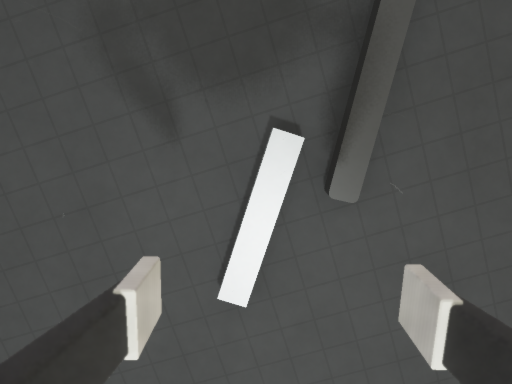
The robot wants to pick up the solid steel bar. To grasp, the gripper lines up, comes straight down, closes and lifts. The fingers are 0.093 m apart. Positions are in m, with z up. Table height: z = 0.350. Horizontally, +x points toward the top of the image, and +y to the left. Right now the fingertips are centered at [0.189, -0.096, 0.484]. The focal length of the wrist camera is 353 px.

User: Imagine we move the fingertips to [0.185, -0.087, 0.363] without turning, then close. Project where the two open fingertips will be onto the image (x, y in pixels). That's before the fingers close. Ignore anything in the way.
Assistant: [194, 215] and [322, 218]

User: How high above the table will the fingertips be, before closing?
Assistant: 0.013 m

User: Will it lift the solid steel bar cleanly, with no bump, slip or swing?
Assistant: Yes

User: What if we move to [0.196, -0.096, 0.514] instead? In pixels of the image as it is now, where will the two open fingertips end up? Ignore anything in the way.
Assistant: [132, 310] and [442, 320]

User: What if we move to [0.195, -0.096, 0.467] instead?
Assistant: [171, 254] and [386, 260]

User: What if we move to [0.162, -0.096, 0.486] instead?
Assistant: [163, 349] and [397, 356]

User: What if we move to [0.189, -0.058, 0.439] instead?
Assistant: [112, 245] and [292, 250]

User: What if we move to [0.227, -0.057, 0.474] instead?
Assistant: [65, 184] and [299, 191]

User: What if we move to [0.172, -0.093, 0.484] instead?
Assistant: [156, 323] and [390, 331]

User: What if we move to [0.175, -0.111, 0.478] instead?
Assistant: [204, 309] and [431, 316]
